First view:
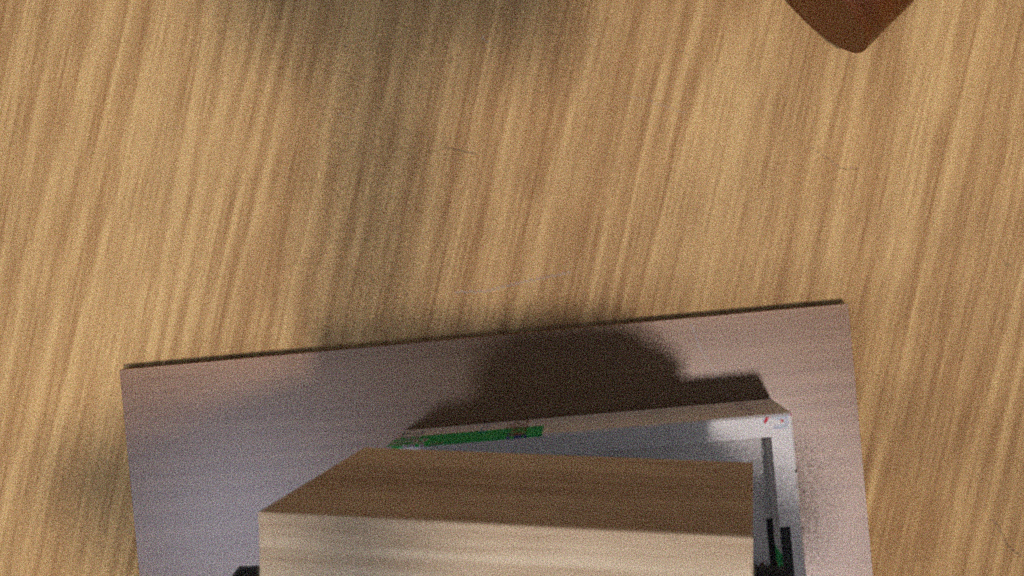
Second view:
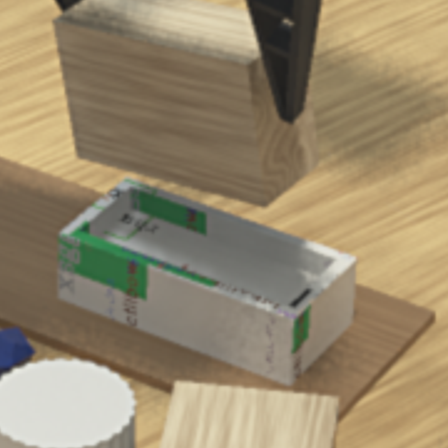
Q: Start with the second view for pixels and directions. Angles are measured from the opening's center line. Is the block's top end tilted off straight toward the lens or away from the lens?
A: Away from the lens, 3 degrees.
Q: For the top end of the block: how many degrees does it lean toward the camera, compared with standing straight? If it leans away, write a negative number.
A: -3°
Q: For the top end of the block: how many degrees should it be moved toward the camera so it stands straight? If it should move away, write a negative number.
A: +3°
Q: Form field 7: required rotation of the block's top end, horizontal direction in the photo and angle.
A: Right, 9°
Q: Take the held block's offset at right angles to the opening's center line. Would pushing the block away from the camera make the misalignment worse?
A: Yes
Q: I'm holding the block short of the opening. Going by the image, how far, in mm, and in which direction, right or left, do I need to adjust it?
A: 3.2 mm, right
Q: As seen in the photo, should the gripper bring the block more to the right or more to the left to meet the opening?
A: It should bring it more to the right.
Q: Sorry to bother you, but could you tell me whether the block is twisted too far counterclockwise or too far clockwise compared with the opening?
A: Clockwise
